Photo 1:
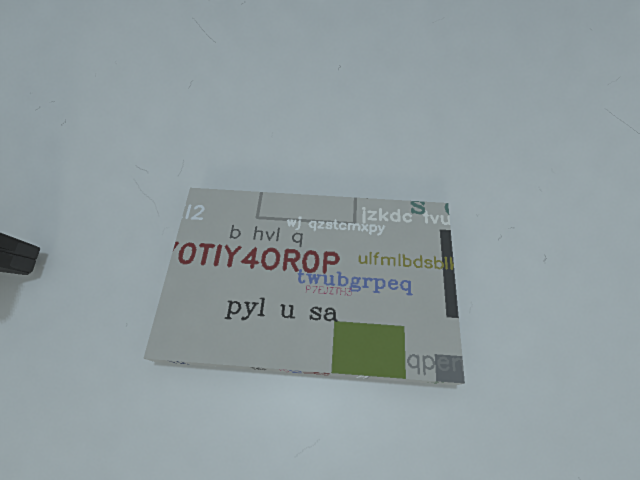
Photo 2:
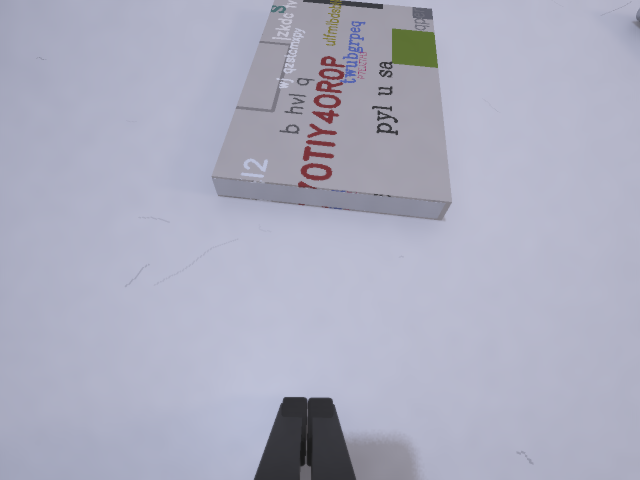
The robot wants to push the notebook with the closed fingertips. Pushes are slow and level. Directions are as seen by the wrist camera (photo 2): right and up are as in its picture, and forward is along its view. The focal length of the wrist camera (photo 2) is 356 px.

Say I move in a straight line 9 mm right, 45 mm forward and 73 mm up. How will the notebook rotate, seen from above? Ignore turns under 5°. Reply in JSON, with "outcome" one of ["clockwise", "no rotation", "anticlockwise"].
{"outcome": "no rotation"}

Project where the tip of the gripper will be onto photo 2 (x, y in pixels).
(333, 174)

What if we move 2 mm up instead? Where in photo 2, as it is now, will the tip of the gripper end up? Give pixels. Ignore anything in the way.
(307, 403)
